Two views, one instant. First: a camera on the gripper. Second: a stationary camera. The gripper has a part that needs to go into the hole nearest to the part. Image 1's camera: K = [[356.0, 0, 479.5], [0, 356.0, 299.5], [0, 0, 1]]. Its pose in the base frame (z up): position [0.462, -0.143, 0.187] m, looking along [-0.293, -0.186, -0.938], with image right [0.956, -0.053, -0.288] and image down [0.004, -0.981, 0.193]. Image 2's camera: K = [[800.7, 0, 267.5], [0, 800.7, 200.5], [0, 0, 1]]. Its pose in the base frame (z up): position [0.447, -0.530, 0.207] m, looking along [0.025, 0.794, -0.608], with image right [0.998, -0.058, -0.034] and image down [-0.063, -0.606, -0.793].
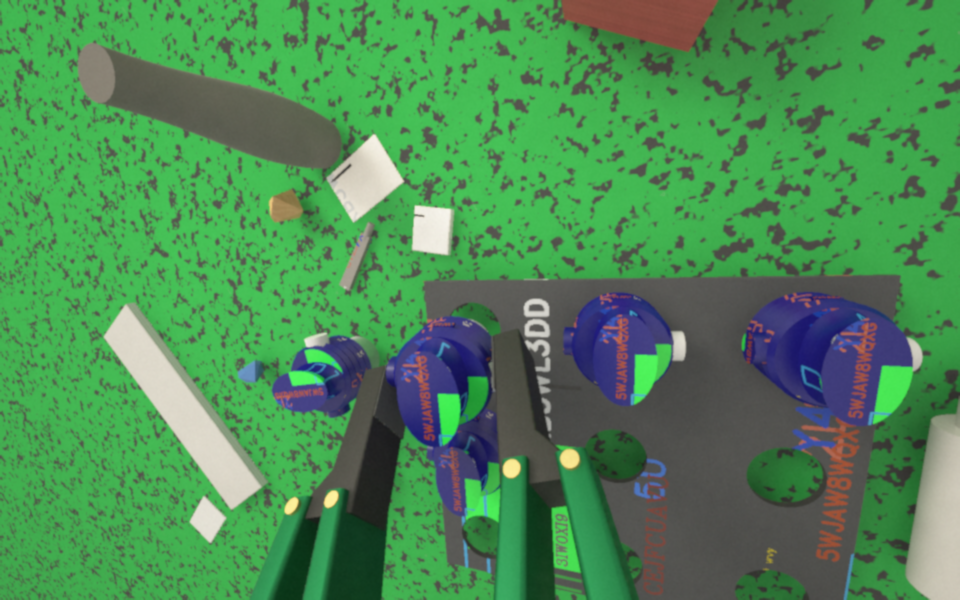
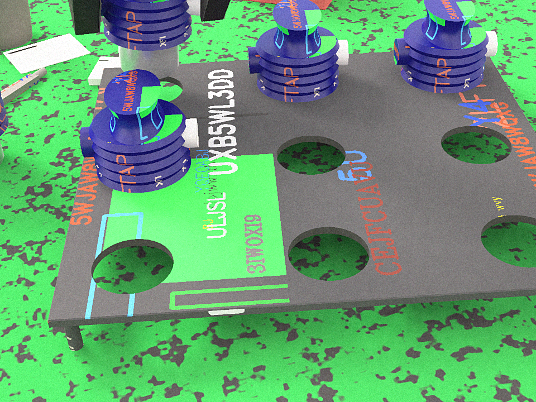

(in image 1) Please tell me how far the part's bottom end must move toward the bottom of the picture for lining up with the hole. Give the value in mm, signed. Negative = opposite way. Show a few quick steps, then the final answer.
Tip at [465, 344], hole at [473, 329]
Gap along the axis ≈ 14.8 mm
Pushed straight in, it lands at [474, 336]
Its miss has a component of 5.9 px toward the bottom of the picture
Scale that way ≈ 1.86 px/mm
Offset = 5.9 / 1.86 = 3.2 mm
Answer: -3.2
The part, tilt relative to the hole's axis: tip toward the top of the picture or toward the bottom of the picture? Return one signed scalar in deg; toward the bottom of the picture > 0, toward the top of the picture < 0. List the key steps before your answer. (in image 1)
Tip at [465, 344]
50 mm back along its center line: [431, 396]
If it were straight, that would be at [418, 390]
The difference has a component of 4.8 px toward the bottom of the picture
At about 2.68 px/mm, that's 4.8 / 2.68 = 1.8 mm
Its back end leans asin(1.8 / 50) = 2° that way, so its tip points toward the top of the picture
Answer: -2
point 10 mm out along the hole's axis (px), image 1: [467, 335]
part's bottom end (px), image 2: [149, 65]
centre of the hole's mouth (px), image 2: [152, 90]
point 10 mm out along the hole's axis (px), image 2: [149, 71]
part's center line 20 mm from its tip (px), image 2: [147, 26]
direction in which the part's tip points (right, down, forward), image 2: [-0.06, 0.77, 0.63]
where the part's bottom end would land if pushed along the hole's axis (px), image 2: [153, 93]
